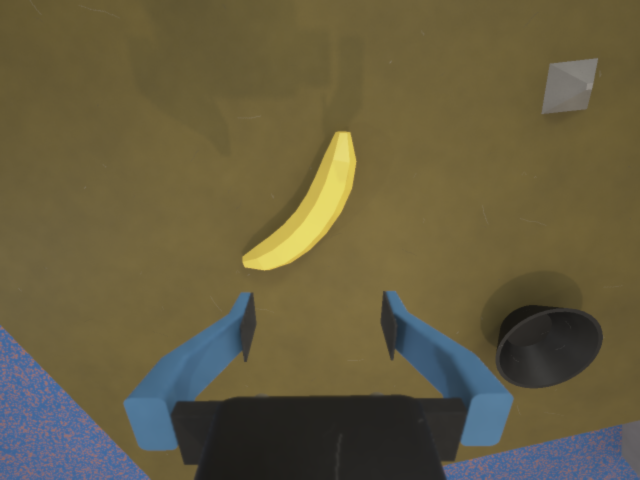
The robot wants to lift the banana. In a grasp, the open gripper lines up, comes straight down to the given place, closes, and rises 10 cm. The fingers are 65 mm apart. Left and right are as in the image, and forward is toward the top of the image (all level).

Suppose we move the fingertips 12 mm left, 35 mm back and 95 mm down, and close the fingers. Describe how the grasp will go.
A finger hits the banana on the way in.

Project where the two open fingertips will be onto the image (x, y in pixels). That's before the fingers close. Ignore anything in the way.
[264, 274] and [342, 273]

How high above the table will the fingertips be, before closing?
15 mm

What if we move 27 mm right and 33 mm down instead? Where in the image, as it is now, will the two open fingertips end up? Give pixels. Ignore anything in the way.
[309, 275] and [416, 274]

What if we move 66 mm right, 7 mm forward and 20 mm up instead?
[393, 320] and [536, 319]
